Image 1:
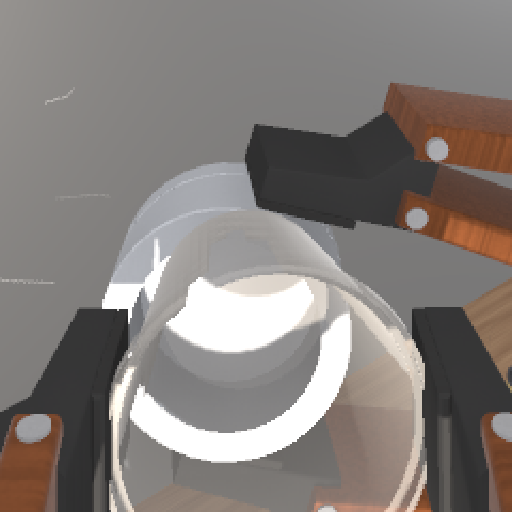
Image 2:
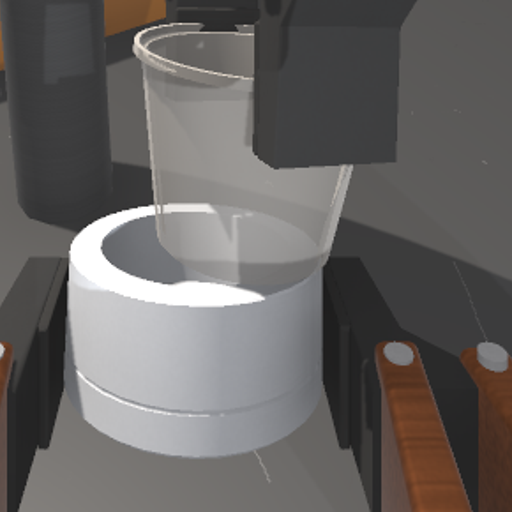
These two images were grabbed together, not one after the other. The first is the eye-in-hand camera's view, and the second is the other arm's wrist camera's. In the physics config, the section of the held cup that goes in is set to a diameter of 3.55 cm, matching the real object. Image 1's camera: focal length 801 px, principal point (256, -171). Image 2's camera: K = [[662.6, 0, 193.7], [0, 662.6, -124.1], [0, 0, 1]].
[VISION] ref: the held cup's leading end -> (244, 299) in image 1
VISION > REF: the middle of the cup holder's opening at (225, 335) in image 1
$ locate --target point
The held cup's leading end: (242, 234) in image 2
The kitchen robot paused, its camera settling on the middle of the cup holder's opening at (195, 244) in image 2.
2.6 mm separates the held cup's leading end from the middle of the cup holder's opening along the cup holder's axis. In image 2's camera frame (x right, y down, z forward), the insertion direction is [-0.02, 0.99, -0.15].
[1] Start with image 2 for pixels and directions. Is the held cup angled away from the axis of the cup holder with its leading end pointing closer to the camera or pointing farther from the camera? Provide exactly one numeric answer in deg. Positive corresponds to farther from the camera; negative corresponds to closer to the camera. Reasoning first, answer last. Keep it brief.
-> If it were straight, the held cup would be seen about 71° from end-on
It's seen about 64° from end-on
Its back end leans 71 - 64 = 7° closer to the camera, so its leading end points farther from the camera
Answer: 7
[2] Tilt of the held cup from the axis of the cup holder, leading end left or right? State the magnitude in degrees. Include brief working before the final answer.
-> Leading end at (242, 234)
20 mm back along its center line: (250, 137)
If it were straight, that would be at (243, 133)
The difference has a component of 6.5 px right
At about 4.78 px/mm, that's 6.5 / 4.78 = 1.4 mm
Its back end leans asin(1.4 / 20) = 4° that way, so its leading end points left
Answer: left, 4°
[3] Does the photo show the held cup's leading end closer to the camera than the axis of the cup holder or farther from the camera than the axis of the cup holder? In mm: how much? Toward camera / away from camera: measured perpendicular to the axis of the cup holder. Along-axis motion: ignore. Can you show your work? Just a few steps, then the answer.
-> Image 2: leading end at (242, 234), cup holder at (195, 244)
Image 1: leading end at (244, 299), cup holder at (225, 335)
Let g be the gap along the axis, d the offset away from image 2's camera, and s the offset to the right in image 2
s ≈ 9.6 mm
In image 2 it looks 2.0 mm out along the axis: 0.94 g + 0.34 d - 0.01 s = 2.0
In image 1 it looks 3.4 mm across the axis (right is positive): -0.97 d + 0.25 s = 3.4
Solving: g = 2.6 mm, d = -1.0 mm
Answer: closer, 1.0 mm
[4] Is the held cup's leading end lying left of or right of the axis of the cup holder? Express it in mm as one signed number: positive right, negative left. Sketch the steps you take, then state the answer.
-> Leading end at (242, 234), cup holder at (195, 244)
Gap along the axis ≈ 2.6 mm
Pushed straight in, it lands at (241, 248)
Its miss has a component of 46.2 px right
Scale that way ≈ 4.83 px/mm
Offset = 46.2 / 4.83 = 9.6 mm
Answer: 9.6
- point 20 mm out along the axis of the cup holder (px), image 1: (219, 405)
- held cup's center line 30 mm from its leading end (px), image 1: (264, 399)
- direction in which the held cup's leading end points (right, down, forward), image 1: [-0.12, 0.04, 0.99]
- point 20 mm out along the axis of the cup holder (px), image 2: (198, 143)
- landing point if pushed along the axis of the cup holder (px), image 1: (245, 292)
